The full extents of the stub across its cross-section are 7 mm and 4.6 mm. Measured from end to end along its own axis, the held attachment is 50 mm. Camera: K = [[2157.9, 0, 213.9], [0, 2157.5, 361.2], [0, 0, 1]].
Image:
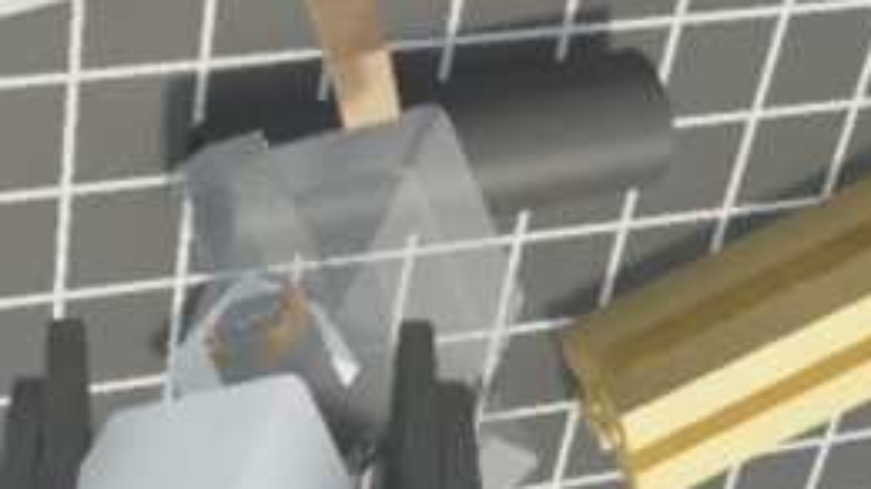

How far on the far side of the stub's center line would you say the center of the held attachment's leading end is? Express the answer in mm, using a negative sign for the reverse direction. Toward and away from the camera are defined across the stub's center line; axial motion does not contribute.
1

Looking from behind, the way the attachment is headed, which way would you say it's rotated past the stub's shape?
Counterclockwise.

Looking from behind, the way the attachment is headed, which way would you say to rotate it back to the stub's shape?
Clockwise.

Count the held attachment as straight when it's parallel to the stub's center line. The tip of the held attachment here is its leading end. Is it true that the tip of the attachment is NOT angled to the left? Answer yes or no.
yes

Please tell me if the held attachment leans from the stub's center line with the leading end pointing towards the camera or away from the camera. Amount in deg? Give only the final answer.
Away, 17°

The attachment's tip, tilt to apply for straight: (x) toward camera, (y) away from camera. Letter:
x
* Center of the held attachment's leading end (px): (393, 225)
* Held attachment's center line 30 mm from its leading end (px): (283, 447)
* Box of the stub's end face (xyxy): [332, 49, 400, 130]
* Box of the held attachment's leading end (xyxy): [259, 98, 527, 342]
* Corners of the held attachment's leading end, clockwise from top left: (259, 150), (442, 98), (527, 301), (348, 342)
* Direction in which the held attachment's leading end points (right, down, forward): [0.31, -0.54, 0.79]
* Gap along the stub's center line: 16 mm
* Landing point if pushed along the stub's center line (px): (354, 102)
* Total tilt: 27°
